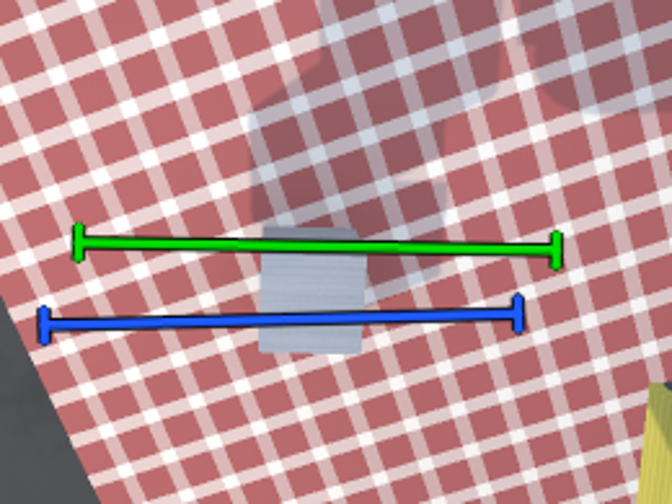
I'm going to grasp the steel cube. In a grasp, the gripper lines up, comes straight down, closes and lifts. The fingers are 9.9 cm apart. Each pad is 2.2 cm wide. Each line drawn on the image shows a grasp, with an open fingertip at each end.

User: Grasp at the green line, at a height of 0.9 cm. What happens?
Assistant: It's held firmly, and lifts cleanly.
